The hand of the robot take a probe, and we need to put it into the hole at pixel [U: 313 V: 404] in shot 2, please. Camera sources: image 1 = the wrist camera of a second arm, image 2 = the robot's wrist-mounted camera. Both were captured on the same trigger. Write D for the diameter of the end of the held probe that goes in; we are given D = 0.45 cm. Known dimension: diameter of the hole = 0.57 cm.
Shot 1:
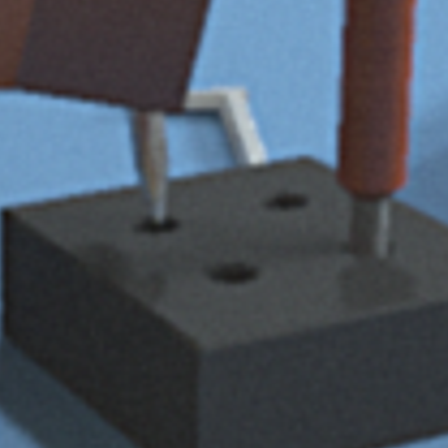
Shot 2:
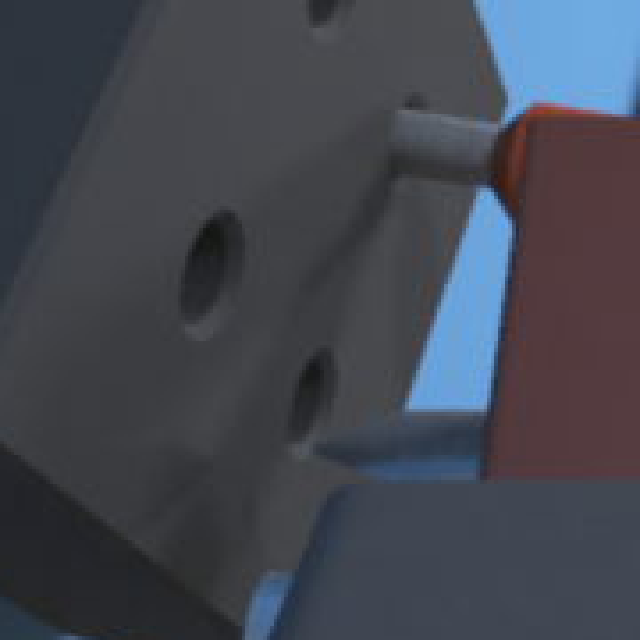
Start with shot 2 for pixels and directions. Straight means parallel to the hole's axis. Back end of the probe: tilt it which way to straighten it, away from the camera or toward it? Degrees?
Away from the camera, 21°
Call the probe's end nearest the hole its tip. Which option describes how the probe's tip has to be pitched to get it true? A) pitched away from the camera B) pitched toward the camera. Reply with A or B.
B
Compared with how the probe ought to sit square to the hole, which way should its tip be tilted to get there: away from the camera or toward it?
Toward it
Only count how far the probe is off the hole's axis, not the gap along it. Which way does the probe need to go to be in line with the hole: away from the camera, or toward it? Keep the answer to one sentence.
It needs to go away from the camera.
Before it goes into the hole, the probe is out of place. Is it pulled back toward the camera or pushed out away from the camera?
Pulled back
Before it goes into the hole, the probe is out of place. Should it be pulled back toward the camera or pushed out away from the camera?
Pushed out
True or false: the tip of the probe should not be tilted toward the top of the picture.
False
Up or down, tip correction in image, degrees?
Up 9°
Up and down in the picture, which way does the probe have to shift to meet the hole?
Up
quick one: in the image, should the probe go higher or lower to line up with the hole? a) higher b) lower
a
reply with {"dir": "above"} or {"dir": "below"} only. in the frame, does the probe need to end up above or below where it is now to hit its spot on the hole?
{"dir": "above"}
